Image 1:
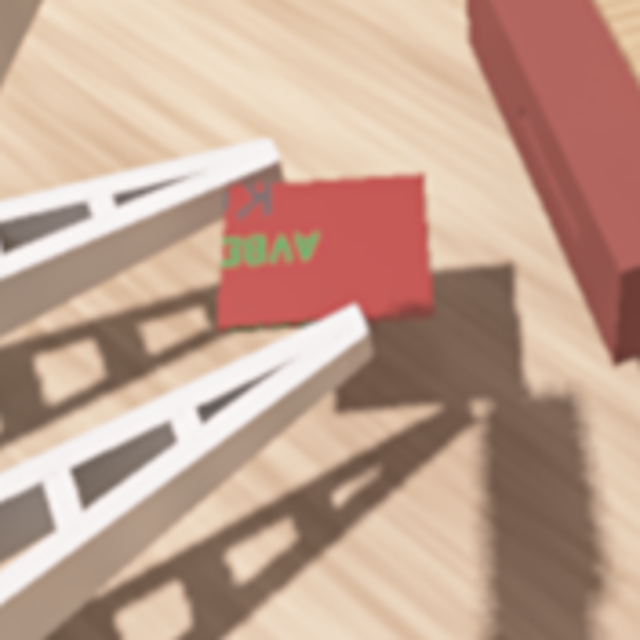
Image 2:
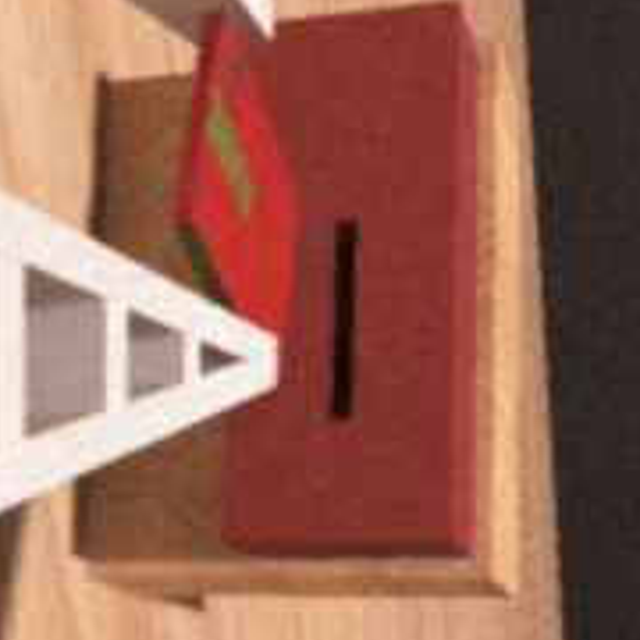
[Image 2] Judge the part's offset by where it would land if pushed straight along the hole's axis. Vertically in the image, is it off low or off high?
Low

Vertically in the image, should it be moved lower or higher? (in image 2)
Higher

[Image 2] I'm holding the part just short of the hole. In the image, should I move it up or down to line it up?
up

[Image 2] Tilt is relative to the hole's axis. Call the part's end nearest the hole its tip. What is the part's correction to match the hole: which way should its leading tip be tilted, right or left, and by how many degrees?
Right, 3 degrees

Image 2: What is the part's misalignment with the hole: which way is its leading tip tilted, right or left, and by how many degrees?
Left, 3 degrees

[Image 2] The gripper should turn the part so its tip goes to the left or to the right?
So the tip goes to the right.

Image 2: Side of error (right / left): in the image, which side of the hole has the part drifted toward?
Left

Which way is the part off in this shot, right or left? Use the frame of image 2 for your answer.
It's off to the left.

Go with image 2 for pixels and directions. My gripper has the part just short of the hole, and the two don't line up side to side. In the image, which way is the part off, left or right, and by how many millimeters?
Left, 2 mm

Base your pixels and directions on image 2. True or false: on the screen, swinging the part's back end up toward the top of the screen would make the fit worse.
True

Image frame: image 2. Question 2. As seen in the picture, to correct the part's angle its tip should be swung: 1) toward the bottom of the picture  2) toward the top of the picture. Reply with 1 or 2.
2

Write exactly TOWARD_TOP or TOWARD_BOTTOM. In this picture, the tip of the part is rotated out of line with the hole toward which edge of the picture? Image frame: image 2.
TOWARD_BOTTOM
